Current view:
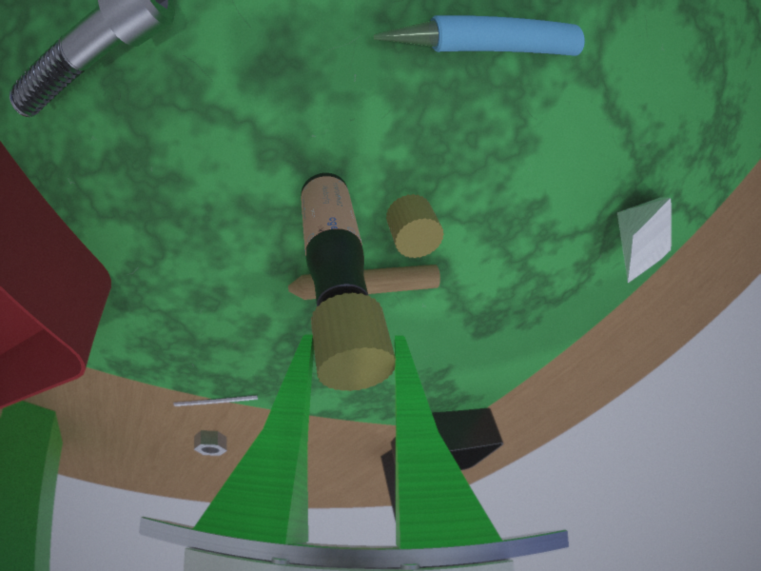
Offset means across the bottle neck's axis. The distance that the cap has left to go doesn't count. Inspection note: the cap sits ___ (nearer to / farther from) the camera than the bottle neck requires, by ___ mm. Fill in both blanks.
Farther from, 1.0 mm
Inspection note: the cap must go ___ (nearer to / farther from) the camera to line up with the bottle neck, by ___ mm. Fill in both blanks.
Nearer to, 1.0 mm
